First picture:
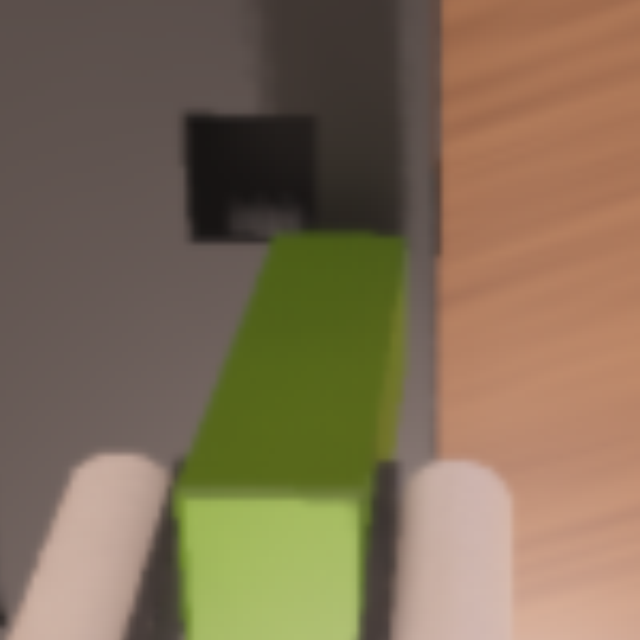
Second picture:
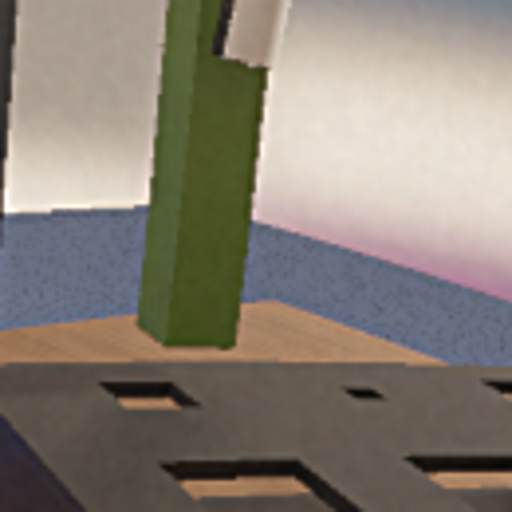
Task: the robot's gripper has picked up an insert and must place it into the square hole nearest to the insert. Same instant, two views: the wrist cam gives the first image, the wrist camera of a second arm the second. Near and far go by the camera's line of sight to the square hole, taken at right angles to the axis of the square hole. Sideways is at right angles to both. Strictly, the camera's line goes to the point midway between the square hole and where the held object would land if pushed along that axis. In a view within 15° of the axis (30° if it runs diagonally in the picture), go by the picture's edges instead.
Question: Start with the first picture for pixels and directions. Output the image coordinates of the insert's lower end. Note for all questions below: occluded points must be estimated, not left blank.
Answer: [342, 295]

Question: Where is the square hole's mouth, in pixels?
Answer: [250, 180]

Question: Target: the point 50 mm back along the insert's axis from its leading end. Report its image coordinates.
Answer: [305, 446]

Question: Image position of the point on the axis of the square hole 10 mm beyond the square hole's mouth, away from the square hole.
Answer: [241, 200]

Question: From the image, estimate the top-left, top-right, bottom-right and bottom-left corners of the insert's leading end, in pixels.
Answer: [282, 237], [400, 240], [401, 351], [285, 349]

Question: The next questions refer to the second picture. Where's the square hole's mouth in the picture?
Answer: [149, 394]

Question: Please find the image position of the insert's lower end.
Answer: [184, 339]

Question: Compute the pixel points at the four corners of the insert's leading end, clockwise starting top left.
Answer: [140, 330], [201, 330], [230, 349], [166, 349]

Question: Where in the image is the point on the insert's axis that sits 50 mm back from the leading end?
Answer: [208, 121]

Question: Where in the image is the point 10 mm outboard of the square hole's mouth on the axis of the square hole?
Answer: [154, 350]

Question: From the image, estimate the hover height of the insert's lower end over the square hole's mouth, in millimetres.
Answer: 8.7 mm

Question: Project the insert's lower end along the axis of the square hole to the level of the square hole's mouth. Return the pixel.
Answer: [180, 376]

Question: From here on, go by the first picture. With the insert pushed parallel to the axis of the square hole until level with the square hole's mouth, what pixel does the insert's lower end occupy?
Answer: [347, 274]

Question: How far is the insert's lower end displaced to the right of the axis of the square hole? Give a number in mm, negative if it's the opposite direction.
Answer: +16.4

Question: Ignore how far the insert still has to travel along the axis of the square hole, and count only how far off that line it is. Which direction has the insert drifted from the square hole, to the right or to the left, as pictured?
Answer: It has drifted to the right.

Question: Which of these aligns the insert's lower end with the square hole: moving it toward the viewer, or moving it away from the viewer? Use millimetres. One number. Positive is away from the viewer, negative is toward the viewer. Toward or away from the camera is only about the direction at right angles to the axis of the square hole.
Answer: -7.8

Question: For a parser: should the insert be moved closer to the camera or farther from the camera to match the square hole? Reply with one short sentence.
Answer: It should be moved closer to the camera.
